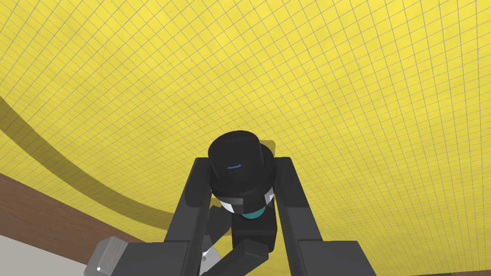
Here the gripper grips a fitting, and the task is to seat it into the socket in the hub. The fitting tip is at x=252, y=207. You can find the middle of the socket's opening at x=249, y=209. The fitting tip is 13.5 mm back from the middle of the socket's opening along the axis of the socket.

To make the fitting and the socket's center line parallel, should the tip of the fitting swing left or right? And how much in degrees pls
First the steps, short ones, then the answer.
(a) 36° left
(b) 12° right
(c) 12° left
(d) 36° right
Tip at x=252, y=207
50 mm back along its center line: x=235, y=153
If it were straight, that would be at x=254, y=152
The difference has a component of 19.0 px left
At about 1.88 px/mm, that's 19.0 / 1.88 = 10.1 mm
Its tail end leans asin(10.1 / 50) = 12° that way, so its tip points right
Answer: c
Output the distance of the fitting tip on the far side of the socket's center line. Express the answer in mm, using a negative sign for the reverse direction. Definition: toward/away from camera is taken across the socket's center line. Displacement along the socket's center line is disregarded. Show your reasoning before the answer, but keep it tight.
Tip at x=252, y=207, socket at x=249, y=209
Gap along the axis ≈ 13.5 mm
Pushed straight in, it lands at x=252, y=218
Its miss has a component of 8.5 px to the near side
Scale that way ≈ 1.24 px/mm
Offset = 8.5 / 1.24 = 6.9 mm
Answer: -6.9
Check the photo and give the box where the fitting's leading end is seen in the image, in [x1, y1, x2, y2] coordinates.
[240, 196, 264, 218]
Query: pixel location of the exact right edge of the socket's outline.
x=262, y=210
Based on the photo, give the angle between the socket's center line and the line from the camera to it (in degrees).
33
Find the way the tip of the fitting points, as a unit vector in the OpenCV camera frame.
[0.20, 0.76, 0.62]
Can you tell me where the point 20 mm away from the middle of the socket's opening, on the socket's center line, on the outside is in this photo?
x=250, y=192
